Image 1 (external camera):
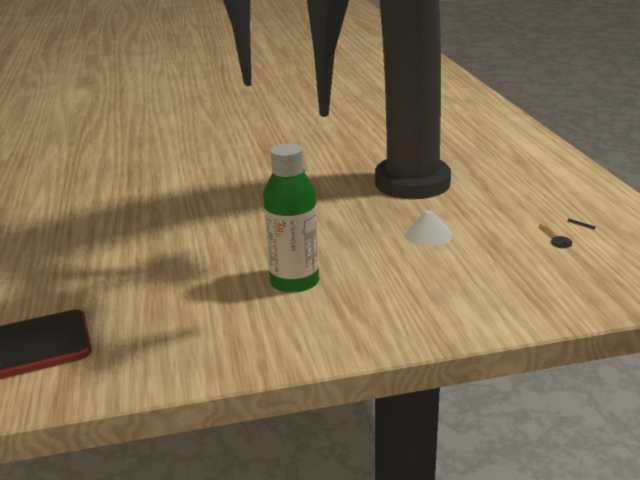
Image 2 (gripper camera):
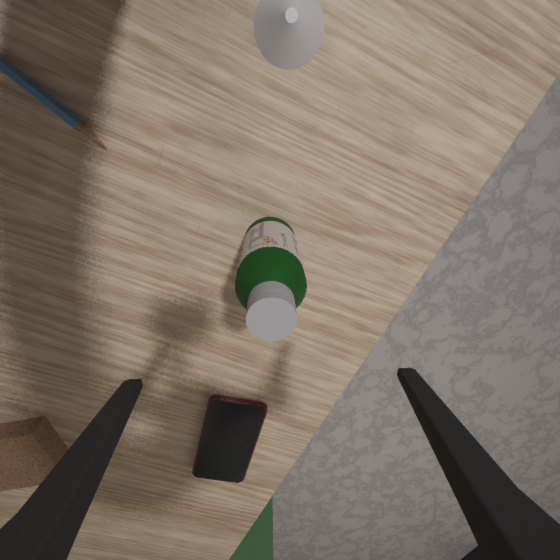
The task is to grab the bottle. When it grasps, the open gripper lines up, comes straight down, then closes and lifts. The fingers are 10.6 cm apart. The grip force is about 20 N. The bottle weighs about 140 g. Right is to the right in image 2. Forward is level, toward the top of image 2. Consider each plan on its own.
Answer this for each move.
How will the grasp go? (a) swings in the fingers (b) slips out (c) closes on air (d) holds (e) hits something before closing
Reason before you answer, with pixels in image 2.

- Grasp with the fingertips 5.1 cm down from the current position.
Open fingertips: [174, 316] and [364, 309]
Their height above the table: 12.6 cm
Way in: clear.
The fingers overlap it by 0.7 cm from their tips.
Width at the pads: 2.7 cm
Once gripped, the pads press on it head-on.
Weight: about 140 g
Center of mass: [270, 266], 0.1 cm horizontally from the middle of where it's gripped
The pads can hold that.
Answer: d

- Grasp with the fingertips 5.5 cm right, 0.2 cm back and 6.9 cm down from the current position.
Open fingertips: [273, 301] and [443, 295]
Their height above the table: 10.8 cm
Way in: a finger hits the bottle at [273, 326].
Answer: e

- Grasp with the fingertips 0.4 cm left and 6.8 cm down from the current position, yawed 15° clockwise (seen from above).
Open fingertips: [175, 281] and [346, 314]
Their height above the table: 10.9 cm
Way in: clear.
The fingers overlap it by 2.4 cm from their tips.
Width at the pads: 3.0 cm
Once gripped, the pads press on it about 15° from head-on.
Weight: about 140 g
Center of mass: [270, 266], 0.1 cm horizontally from the middle of where it's gripped
The pads can hold that.
Answer: d
